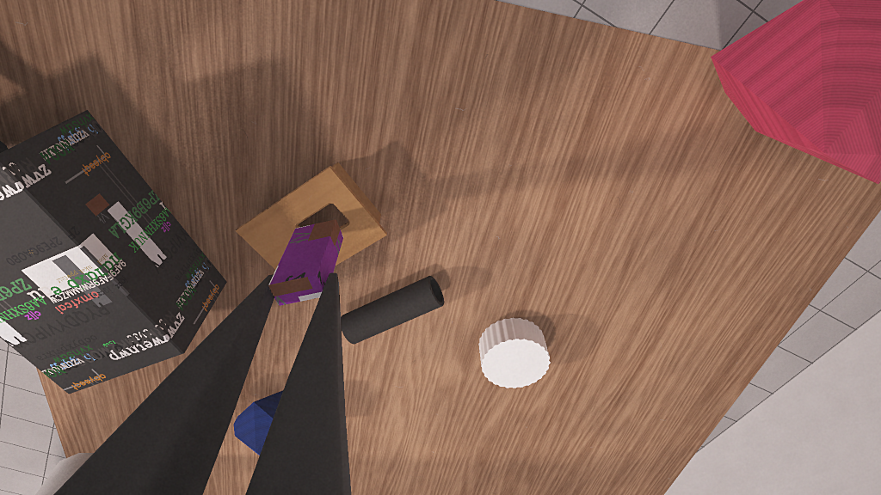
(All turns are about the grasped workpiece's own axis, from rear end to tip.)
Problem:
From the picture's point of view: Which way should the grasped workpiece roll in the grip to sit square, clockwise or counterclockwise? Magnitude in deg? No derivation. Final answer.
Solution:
Clockwise, 12°

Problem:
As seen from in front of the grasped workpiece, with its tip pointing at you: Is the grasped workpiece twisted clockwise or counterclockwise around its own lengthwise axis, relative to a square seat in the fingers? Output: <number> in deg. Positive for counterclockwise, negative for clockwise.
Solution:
-12

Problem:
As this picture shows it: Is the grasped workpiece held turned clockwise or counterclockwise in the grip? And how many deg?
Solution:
Counterclockwise, 12°

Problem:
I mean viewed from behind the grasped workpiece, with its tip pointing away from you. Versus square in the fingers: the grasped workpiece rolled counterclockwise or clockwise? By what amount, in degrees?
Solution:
Counterclockwise, 12°
